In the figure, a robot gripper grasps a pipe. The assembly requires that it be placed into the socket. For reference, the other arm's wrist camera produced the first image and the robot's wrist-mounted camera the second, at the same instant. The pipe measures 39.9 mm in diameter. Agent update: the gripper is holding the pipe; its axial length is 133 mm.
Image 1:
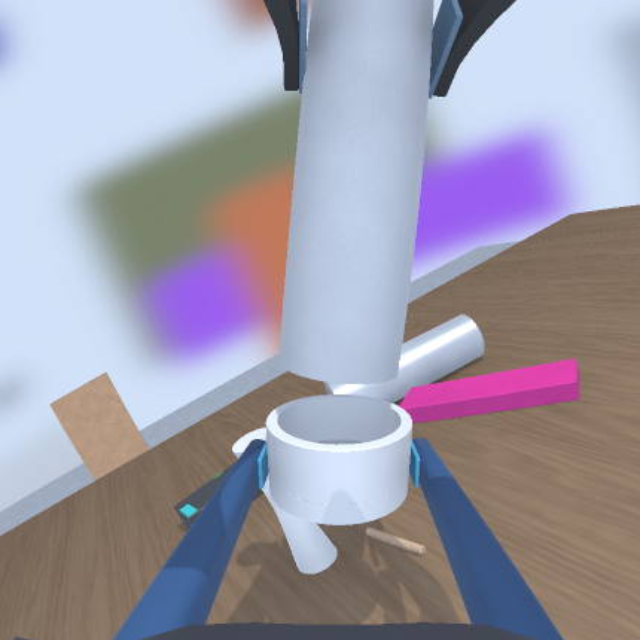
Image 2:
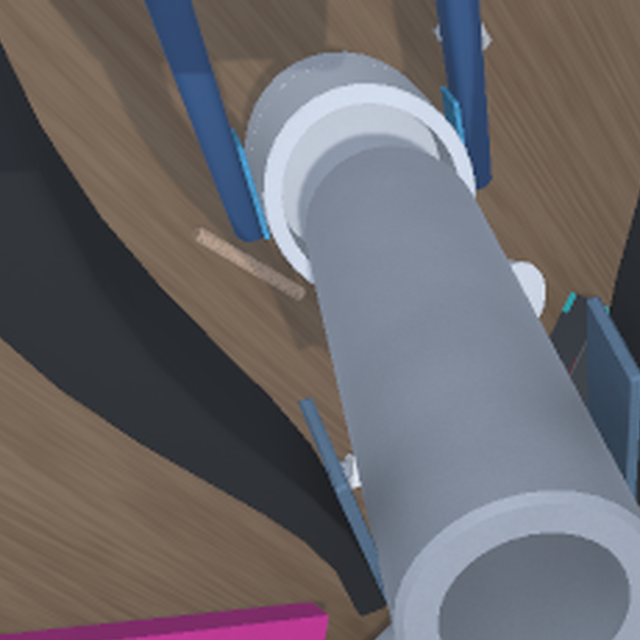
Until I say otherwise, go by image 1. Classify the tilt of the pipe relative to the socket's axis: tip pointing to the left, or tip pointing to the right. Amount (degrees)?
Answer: 6.0° left

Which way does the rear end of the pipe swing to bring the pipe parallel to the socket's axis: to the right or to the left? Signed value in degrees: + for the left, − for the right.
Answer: 6.0

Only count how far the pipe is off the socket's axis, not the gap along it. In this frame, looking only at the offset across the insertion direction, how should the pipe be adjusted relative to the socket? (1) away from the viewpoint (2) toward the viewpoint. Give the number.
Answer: 2

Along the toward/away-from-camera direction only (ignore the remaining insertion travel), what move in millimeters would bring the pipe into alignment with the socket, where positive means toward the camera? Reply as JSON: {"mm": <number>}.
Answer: {"mm": 2.3}

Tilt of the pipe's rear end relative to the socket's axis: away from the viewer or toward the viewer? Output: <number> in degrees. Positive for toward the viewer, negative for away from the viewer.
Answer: 0.0
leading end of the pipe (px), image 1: (338, 365)
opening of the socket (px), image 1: (339, 418)
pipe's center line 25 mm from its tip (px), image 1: (346, 290)
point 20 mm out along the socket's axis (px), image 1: (339, 361)
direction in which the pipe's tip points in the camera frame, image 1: [-0.09, 0.95, 0.29]
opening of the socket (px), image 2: (374, 200)
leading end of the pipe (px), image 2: (396, 239)
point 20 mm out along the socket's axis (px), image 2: (395, 232)
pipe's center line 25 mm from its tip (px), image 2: (414, 286)
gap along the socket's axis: 18.1 mm
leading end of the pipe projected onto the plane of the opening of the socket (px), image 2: (377, 210)
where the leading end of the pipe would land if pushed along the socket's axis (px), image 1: (338, 415)

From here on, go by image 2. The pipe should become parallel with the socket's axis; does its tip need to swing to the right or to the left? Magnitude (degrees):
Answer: 6.0° left

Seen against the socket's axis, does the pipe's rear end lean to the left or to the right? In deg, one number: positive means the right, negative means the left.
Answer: -6.0
